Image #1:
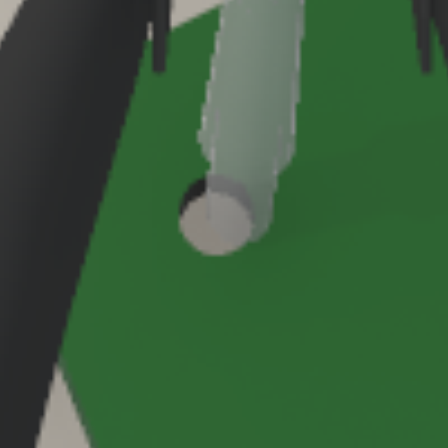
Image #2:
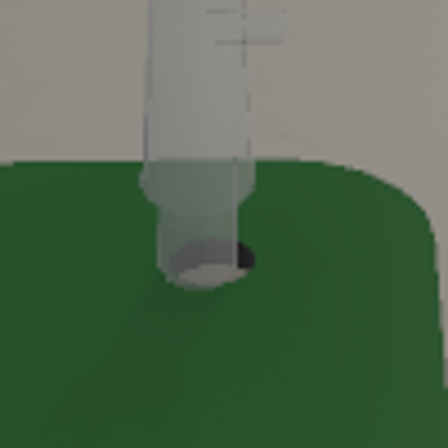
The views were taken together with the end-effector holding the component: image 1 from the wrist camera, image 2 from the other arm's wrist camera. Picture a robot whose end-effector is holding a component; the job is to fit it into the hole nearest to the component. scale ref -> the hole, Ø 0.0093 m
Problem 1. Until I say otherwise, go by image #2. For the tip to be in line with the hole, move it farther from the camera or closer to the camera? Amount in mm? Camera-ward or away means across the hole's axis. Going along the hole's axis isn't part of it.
farther, 2.1 mm

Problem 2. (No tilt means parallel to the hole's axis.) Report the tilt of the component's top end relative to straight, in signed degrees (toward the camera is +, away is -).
+6°

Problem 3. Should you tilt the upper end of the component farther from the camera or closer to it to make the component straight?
farther

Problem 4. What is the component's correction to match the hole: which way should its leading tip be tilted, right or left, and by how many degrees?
Right, 2 degrees

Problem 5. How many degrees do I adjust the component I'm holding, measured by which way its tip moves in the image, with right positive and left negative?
2°
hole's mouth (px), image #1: (216, 213)
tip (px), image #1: (237, 211)
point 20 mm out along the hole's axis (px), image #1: (222, 93)
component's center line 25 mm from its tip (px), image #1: (258, 42)
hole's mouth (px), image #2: (212, 260)
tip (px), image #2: (198, 267)
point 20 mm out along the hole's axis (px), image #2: (202, 94)
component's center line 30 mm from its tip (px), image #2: (196, 23)
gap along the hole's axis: 0.6 mm
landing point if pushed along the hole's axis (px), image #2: (198, 271)
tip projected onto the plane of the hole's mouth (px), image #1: (237, 215)
